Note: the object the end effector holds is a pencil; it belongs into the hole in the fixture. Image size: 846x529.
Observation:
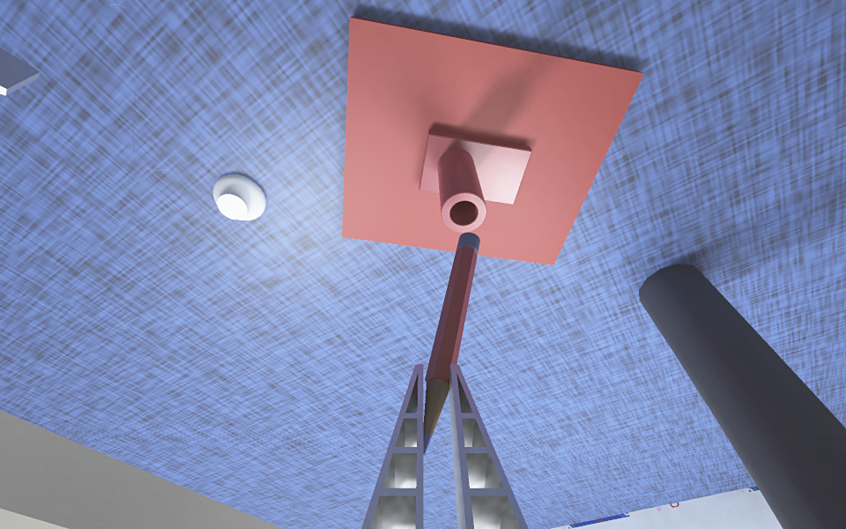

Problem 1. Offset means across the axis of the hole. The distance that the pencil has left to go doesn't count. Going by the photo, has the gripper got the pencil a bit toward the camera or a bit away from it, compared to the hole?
A bit away from the camera, 2 mm.
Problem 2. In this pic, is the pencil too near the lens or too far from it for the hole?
Too far
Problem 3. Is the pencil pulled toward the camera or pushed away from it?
pushed
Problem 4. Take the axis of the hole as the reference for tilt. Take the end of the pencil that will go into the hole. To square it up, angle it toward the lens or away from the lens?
Away from the lens
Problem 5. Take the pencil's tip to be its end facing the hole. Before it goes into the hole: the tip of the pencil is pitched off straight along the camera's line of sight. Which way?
Toward the lens
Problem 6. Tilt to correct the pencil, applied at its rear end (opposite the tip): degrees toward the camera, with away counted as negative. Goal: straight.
9°
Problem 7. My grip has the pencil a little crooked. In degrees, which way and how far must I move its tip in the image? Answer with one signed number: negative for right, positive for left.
16°
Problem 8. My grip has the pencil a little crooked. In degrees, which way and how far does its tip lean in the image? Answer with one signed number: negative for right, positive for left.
-16°
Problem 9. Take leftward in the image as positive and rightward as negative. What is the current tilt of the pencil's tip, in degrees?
-16°
